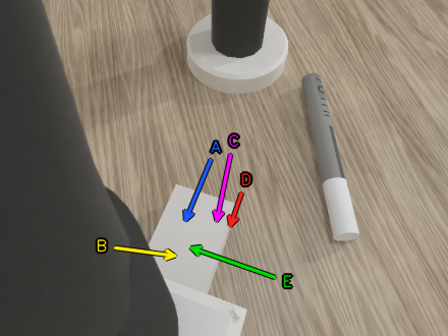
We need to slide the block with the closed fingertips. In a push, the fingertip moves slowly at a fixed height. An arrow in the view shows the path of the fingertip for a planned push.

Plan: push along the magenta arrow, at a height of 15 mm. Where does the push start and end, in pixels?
From [230, 154] to [216, 220]

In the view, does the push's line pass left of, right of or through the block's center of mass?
Right of it

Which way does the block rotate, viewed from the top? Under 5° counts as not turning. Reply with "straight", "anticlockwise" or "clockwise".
clockwise
